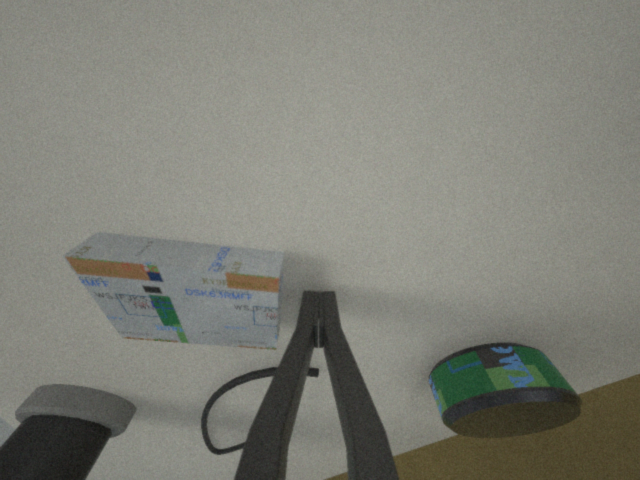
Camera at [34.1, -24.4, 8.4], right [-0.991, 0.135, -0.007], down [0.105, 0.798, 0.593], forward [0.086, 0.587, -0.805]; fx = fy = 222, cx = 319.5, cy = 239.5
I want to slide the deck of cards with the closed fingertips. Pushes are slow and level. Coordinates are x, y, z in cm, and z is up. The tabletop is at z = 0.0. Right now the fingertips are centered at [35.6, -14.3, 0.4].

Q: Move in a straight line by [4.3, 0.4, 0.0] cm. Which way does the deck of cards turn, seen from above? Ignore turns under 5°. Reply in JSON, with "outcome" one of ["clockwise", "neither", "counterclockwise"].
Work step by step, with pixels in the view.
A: The push goes from [319, 303] to [247, 313].
In the view, it goes mostly left.
The center of mass is at [197, 298]. Projected to the push's height, it's at [201, 291].
The push's line passes below the center of mass.
Pushing left, below the center of mass, turns it clockwise.
Answer: {"outcome": "clockwise"}

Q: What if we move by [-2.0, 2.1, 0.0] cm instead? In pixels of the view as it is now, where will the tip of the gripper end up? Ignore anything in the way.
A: [356, 322]
